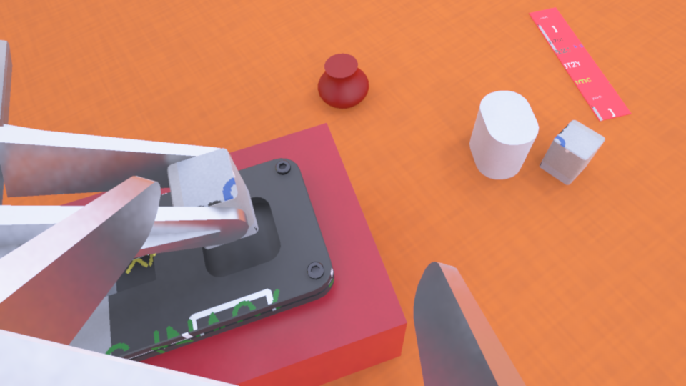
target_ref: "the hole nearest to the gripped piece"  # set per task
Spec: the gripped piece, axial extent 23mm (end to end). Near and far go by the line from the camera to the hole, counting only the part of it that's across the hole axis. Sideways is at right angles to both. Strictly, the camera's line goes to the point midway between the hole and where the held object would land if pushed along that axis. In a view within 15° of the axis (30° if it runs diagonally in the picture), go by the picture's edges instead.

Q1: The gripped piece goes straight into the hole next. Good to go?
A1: Yes. It's lined up and straight, so slide it straight in.
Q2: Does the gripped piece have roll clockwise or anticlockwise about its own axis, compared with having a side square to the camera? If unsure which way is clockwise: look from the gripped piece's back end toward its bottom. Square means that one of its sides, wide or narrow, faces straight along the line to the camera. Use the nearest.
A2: clockwise
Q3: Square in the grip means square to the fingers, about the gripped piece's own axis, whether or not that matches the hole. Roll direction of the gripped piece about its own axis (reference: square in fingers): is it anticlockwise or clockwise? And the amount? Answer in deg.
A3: 0°
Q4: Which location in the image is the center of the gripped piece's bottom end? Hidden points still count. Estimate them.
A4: (227, 218)
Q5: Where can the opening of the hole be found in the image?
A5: (238, 235)
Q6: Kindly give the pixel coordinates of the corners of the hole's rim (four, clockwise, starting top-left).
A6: (196, 215), (266, 192), (284, 256), (208, 282)
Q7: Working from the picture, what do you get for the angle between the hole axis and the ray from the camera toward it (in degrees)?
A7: 30
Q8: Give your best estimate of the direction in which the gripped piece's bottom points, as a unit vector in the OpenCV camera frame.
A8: [0.08, 0.49, 0.87]
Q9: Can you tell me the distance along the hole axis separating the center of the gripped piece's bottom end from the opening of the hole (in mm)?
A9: 9.6
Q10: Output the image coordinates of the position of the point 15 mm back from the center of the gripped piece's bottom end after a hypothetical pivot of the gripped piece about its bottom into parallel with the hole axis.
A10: (211, 194)
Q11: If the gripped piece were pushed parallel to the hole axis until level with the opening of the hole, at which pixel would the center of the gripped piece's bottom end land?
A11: (235, 231)
